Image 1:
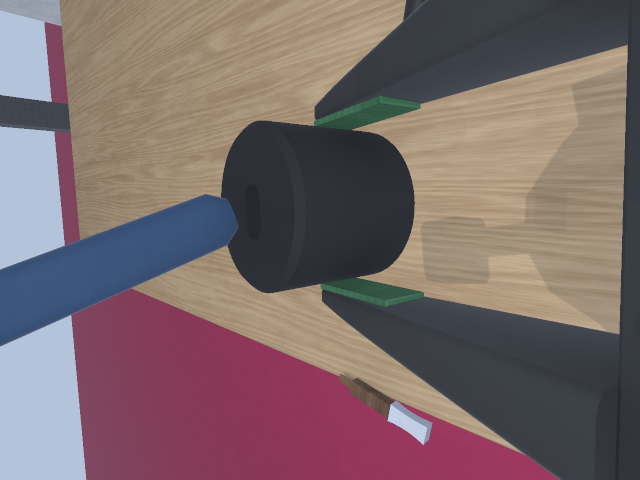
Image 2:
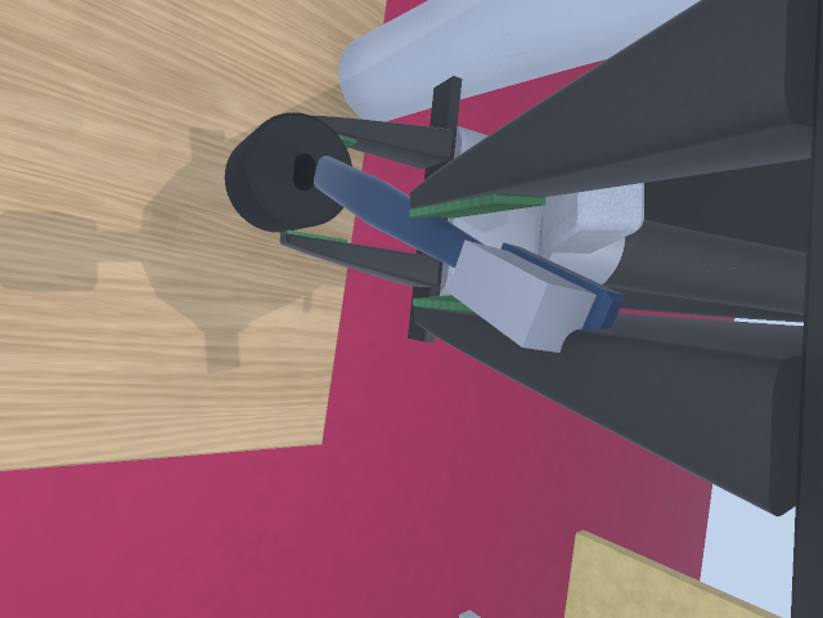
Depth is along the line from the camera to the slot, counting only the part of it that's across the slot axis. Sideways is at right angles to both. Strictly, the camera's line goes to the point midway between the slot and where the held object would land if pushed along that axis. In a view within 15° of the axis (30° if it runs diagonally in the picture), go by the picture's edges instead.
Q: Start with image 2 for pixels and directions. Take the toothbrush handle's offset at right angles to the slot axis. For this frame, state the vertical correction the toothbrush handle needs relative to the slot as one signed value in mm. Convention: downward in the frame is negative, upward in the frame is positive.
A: +2.5 mm
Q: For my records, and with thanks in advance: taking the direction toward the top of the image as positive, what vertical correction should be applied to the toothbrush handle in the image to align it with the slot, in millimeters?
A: +2.5 mm
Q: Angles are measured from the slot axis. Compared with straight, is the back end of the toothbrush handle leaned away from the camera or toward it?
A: Toward the camera
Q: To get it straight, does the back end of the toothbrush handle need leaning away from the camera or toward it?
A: Away from the camera
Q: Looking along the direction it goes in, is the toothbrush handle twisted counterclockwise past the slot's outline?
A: No.
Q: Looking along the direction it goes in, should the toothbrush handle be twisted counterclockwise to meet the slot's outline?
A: Yes.
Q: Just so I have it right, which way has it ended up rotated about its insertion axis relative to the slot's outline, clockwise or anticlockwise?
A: Clockwise
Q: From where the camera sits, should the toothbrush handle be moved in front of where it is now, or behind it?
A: in front
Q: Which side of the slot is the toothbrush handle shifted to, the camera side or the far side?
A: The far side, 3.4 mm.
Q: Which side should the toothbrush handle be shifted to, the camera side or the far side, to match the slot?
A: The camera side, 3.4 mm.
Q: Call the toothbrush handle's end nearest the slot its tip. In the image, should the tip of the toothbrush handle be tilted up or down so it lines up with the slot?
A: down
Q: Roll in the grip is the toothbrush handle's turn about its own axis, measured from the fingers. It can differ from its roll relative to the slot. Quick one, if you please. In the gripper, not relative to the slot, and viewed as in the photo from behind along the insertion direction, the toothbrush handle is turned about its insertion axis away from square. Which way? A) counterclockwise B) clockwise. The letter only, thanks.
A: B
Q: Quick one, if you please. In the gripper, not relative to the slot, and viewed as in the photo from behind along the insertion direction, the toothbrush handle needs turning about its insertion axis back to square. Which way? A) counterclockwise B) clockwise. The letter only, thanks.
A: A
